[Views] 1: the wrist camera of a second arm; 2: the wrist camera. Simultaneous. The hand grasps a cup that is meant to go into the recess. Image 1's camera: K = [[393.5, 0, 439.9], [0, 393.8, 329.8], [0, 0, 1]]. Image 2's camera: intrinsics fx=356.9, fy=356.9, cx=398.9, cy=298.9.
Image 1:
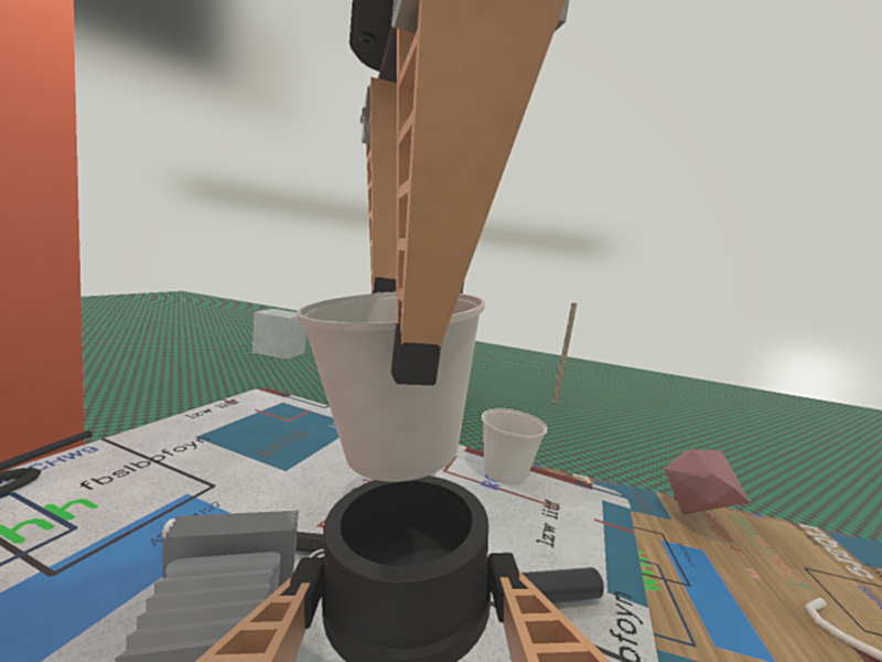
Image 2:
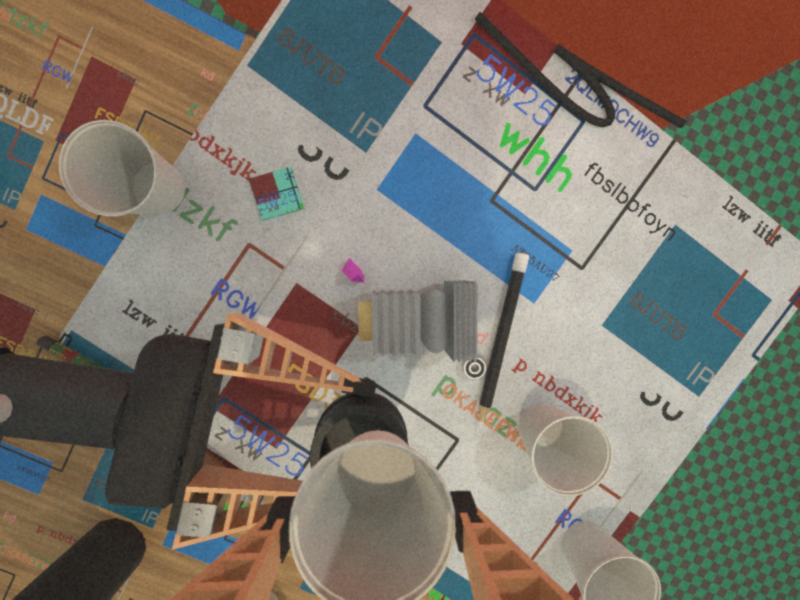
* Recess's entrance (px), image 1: [407, 516]
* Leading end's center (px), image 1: [402, 448]
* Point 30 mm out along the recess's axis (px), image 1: [406, 434]
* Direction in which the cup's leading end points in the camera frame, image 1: [0.04, 0.97, 0.23]
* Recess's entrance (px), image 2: [360, 455]
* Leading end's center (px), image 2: [377, 470]
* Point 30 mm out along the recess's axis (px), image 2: [358, 480]
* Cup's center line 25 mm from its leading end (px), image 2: [375, 492]
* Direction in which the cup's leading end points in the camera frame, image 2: [-0.03, 0.10, 0.99]
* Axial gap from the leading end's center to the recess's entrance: 21 mm
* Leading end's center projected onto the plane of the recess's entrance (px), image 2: [376, 454]
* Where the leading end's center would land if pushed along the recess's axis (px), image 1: [403, 501]
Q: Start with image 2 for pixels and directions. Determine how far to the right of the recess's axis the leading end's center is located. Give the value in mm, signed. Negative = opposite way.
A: +9
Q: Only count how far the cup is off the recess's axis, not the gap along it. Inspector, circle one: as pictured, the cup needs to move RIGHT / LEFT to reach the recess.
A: Left
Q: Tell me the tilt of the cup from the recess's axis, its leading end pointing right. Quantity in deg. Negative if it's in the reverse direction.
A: +2.8
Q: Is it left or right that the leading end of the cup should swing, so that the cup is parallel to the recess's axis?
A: Left
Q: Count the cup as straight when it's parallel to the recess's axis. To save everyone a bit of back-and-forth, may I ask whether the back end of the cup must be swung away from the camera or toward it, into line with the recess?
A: Away
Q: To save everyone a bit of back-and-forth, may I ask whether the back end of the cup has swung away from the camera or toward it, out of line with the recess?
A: Toward
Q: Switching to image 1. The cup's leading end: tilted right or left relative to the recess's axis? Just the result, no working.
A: Right
